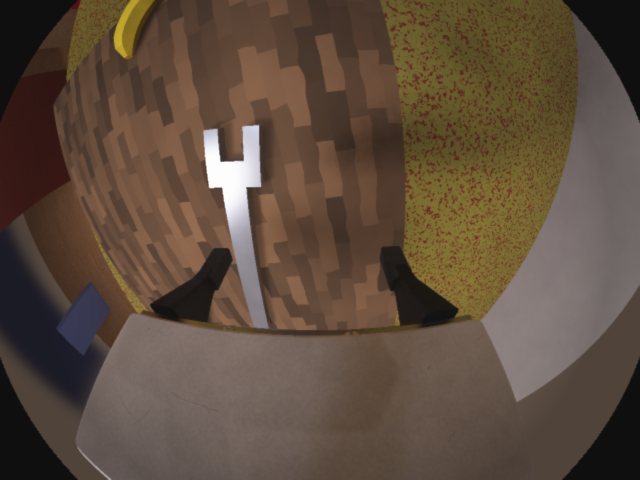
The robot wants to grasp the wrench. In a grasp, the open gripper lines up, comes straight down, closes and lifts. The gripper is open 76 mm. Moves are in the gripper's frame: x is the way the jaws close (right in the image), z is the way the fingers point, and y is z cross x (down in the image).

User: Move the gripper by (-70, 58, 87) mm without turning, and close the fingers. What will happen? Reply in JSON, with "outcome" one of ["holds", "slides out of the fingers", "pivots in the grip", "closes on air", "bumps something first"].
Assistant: {"outcome": "holds"}

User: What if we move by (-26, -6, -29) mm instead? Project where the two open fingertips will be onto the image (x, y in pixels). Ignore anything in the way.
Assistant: (161, 280) and (329, 287)

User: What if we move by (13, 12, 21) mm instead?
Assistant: (267, 249) and (390, 248)

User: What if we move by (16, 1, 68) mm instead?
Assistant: (282, 201) and (379, 200)

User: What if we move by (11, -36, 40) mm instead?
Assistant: (260, 164) and (388, 162)
